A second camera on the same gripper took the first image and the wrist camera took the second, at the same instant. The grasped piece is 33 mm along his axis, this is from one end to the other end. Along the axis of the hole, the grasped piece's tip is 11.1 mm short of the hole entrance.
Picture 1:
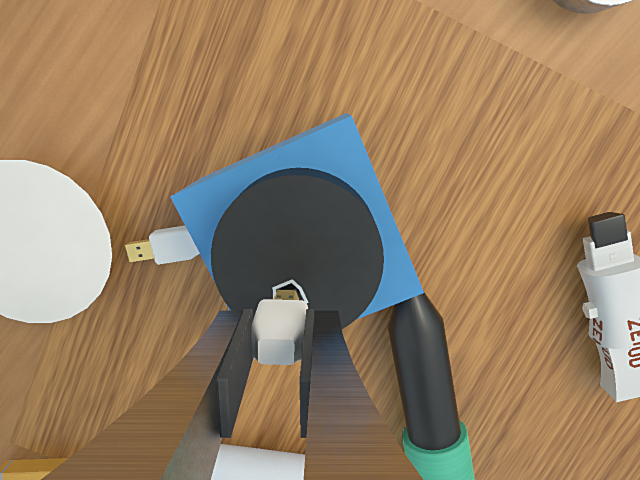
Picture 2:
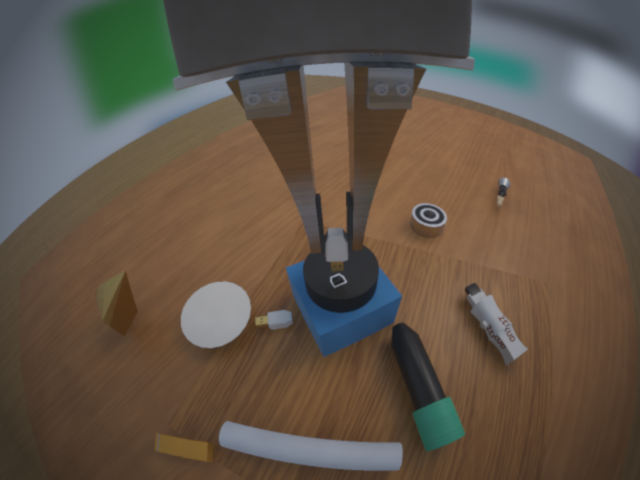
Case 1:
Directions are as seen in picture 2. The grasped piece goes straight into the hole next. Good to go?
Not yet. Turn the grasped piece 25° anticlockwise, as seen from its back end. Move the grasped piece 2.8 mm toward the viewer. Then push it straight in.
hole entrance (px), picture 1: (288, 295)
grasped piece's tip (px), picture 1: (286, 300)
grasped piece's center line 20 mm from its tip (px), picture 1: (280, 328)
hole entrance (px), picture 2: (337, 280)
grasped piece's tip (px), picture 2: (337, 267)
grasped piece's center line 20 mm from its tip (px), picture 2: (336, 247)
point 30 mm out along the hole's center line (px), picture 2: (336, 251)
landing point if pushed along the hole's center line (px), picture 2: (337, 277)
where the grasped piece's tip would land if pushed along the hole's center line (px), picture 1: (288, 288)
